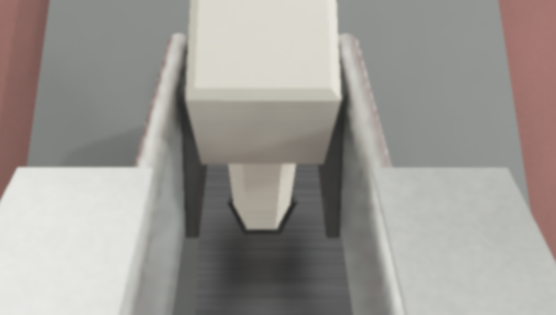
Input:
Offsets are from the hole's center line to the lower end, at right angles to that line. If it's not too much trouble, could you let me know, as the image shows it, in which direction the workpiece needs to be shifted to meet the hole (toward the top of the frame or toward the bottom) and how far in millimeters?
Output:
Toward the top of the frame, 0.7 mm
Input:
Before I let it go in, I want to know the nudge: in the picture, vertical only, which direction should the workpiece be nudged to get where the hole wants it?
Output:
Up
